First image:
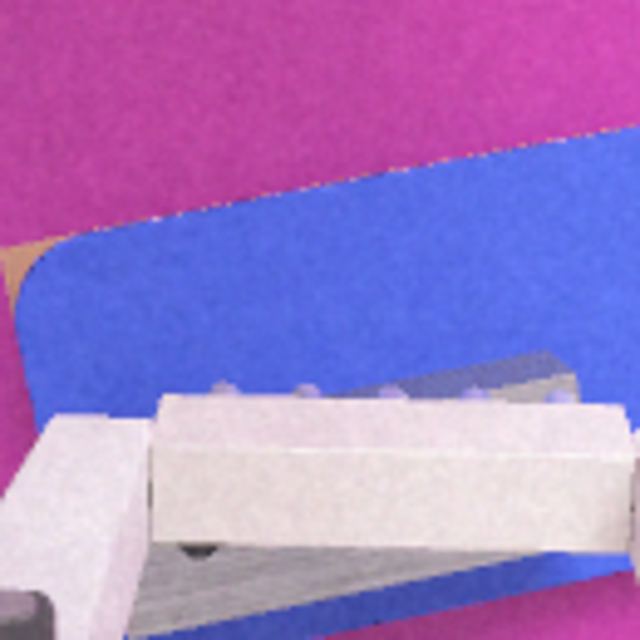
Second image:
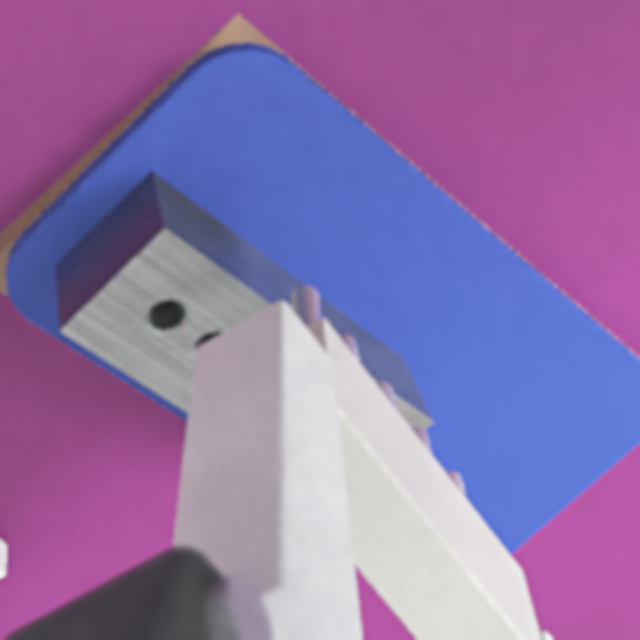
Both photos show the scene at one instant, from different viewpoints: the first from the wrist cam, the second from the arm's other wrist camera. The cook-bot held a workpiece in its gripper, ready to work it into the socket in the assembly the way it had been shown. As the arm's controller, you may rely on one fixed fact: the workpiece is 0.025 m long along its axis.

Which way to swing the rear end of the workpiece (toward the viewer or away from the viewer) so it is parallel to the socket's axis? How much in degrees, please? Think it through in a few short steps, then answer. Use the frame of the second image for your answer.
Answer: If it were straight, the workpiece would be seen about 45° from end-on
It's seen about 40° from end-on
Its rear end leans 45 - 40 = 5° toward the viewer, so its leading end points away from the viewer
Final answer: away, 5 degrees

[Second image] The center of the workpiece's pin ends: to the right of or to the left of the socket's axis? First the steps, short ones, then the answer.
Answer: Leading end at (379, 392), socket at (257, 379)
Gap along the axis ≈ 11.3 mm
Pushed straight in, it lands at (352, 330)
Its miss has a component of 105.9 px to the right
Scale that way ≈ 7.92 px/mm
Offset = 105.9 / 7.92 = 13.4 mm
Final answer: right

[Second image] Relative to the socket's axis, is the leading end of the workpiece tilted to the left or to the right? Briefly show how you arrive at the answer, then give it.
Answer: Leading end at (379, 392)
20 mm back along its center line: (400, 524)
If it were straight, that would be at (437, 528)
The difference has a component of 33.7 px to the left
At about 9.8 px/mm, that's 33.7 / 9.8 = 3.4 mm
Its rear end leans asin(3.4 / 20) = 10° that way, so its leading end points to the right
Final answer: right

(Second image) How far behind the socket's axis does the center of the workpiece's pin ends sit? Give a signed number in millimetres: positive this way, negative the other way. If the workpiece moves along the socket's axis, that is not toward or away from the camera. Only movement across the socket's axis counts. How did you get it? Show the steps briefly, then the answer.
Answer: The second image: leading end at (379, 392), socket at (257, 379)
The first image: leading end at (390, 401), socket at (352, 506)
Let g be the gap along the axis, d the offset away from the second image's camera, and s the offset to the right in the second image
s ≈ 13.4 mm
In the second image it looks 5.6 mm out along the axis: 0.68 g + 0.73 d - 0.05 s = 5.6
In the first image it looks 7.9 mm across the axis (right is positive): 0.71 d + 0.7 s = 7.9
Solving: g = 11.5 mm, d = -2.1 mm
Final answer: -2.1

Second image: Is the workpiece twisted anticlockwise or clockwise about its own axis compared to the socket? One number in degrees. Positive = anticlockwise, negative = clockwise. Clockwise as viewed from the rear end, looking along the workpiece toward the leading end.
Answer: -11

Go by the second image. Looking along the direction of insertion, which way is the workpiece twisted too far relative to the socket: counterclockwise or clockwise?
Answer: clockwise
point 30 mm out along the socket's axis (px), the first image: (398, 594)
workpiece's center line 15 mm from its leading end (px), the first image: (391, 458)
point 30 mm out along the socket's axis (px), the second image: (317, 579)
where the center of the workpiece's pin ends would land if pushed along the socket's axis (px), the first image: (373, 378)

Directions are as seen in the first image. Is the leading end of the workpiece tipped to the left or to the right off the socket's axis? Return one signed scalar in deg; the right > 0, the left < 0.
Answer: 8

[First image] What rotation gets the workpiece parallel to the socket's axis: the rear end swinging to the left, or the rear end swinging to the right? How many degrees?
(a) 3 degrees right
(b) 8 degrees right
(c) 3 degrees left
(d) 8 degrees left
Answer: b

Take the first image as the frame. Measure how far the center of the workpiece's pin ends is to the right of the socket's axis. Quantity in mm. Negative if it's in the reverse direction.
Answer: 2.0
